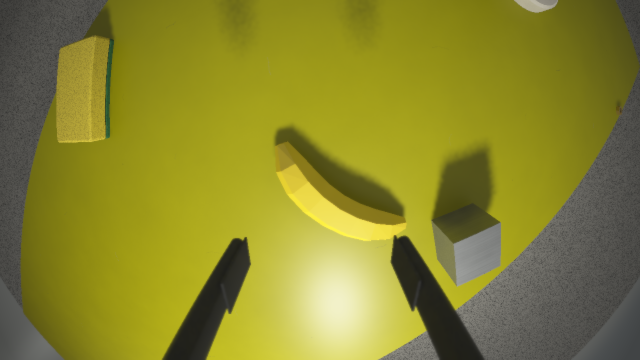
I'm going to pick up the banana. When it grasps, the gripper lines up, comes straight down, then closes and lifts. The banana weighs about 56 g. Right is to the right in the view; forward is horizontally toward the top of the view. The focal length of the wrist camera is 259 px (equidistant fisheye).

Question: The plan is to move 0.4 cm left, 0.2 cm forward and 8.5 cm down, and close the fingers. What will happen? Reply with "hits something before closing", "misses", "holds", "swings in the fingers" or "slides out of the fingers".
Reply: holds

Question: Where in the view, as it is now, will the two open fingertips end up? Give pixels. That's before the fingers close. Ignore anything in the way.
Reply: (270, 193) and (359, 192)

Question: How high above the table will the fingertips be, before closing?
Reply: 1.0 cm

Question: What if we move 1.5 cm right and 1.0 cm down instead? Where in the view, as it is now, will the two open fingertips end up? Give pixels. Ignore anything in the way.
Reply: (281, 242) and (413, 238)

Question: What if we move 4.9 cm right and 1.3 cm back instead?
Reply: (349, 273) and (470, 261)

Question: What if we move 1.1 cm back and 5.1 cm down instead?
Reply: (268, 226) and (371, 225)

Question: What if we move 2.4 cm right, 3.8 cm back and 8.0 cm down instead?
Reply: (306, 241) and (390, 239)

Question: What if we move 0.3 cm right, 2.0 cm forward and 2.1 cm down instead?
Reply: (259, 197) and (390, 195)

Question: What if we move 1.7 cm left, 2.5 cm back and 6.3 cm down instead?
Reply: (250, 235) and (344, 235)

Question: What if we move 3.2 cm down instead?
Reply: (261, 223) and (378, 222)

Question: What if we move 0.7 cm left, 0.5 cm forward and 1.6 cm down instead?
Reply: (242, 227) and (372, 226)
